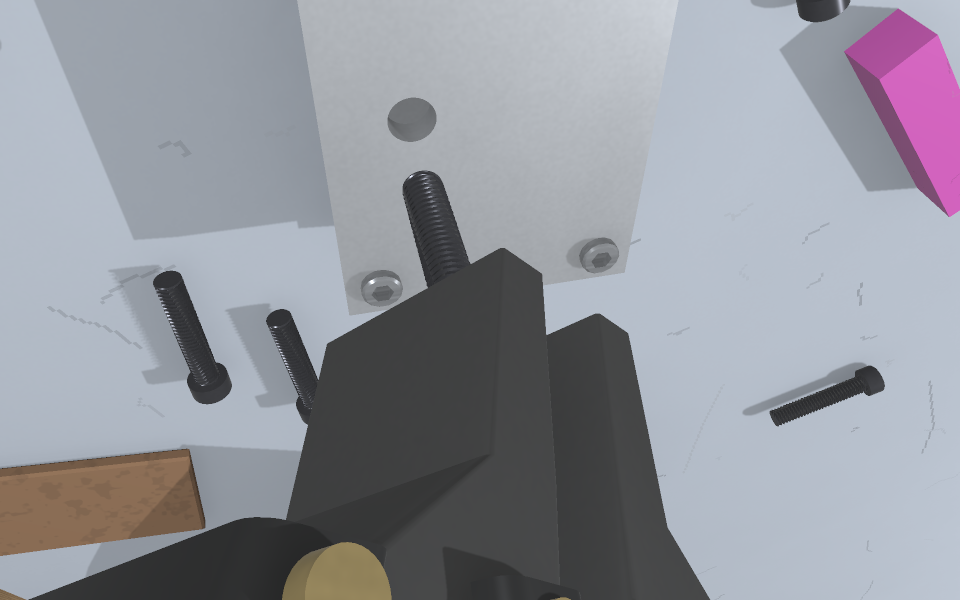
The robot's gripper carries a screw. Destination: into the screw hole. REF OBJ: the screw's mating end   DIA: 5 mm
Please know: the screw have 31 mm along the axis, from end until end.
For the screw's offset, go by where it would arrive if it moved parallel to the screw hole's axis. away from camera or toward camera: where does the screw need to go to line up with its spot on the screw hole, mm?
toward camera, 1 mm

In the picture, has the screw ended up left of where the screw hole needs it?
Yes
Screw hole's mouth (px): (412, 120)
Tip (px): (422, 187)
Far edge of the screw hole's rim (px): (418, 140)
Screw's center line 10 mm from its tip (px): (438, 240)
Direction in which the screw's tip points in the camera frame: [-0.23, -0.68, 0.69]
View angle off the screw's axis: 37°
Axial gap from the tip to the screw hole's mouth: 13 mm
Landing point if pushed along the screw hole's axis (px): (405, 129)
